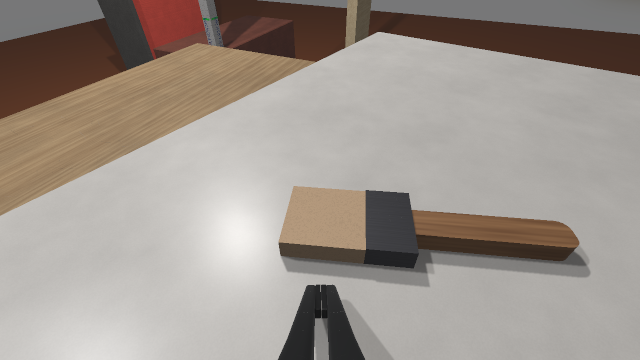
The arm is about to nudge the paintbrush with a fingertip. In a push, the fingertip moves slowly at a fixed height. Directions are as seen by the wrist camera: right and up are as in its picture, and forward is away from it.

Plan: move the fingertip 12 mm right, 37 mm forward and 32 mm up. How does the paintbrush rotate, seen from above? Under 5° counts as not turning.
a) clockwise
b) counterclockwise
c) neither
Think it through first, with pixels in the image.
The push goes from (320, 288) to (341, 211).
In the image, it goes mostly up.
The center of mass is at (399, 227).
The push's line passes left of the center of mass.
Pushing up, left of the center of mass, turns it clockwise.
Answer: a
